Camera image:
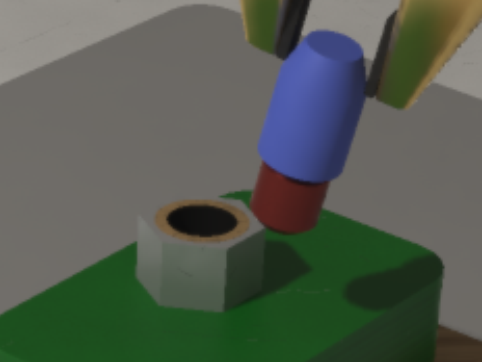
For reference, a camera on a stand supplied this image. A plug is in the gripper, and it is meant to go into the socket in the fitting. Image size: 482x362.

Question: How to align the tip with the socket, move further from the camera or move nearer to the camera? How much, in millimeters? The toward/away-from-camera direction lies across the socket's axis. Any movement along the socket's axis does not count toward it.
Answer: Further, 17.0 mm
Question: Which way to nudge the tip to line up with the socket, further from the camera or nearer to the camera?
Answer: Further
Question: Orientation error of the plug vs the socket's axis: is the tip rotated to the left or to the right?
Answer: Left
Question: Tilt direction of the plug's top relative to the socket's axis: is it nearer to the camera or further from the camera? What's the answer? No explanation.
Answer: Nearer
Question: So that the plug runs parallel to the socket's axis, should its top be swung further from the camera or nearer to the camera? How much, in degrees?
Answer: Further, 5°
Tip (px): [281, 221]
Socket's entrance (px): [202, 220]
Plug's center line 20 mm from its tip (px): [309, 128]
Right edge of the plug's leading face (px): [304, 226]
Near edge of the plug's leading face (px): [280, 234]
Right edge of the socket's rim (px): [237, 222]
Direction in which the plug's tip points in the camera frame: [-0.24, 0.77, 0.59]
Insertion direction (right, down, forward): [-0.05, 0.84, 0.53]
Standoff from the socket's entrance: 9.4 mm
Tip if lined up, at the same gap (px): [204, 175]
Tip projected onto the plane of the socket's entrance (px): [277, 266]
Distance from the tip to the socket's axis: 22.5 mm
